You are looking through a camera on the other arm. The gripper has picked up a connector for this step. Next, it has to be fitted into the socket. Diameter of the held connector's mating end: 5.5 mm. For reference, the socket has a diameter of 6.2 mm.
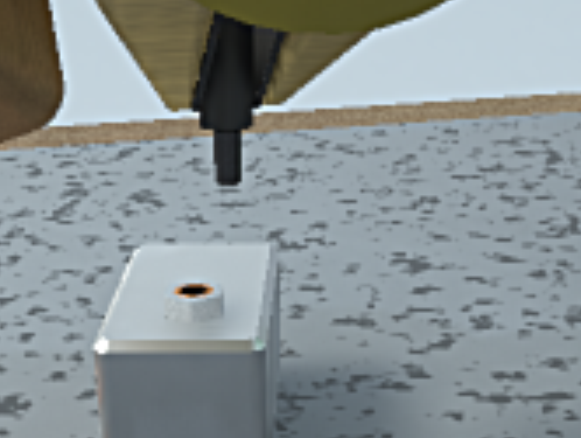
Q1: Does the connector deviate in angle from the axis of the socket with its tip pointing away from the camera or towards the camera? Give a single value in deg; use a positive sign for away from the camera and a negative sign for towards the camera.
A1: -3.4

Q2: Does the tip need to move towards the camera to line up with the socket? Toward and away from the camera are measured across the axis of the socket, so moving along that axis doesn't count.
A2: yes

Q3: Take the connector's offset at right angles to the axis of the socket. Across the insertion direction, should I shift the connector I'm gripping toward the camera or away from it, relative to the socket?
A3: I should shift it toward the camera.

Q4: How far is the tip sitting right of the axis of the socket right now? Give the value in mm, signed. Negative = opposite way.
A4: 7.9

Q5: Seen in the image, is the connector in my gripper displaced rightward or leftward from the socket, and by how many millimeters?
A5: Rightward, 7.9 mm

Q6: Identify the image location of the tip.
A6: (228, 184)

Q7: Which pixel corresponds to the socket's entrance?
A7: (193, 290)

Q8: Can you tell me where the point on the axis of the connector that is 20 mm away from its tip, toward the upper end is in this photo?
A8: (225, 77)

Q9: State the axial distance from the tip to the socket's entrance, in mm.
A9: 18.8

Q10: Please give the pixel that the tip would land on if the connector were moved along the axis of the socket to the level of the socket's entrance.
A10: (231, 276)

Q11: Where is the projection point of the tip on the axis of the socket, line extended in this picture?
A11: (189, 196)
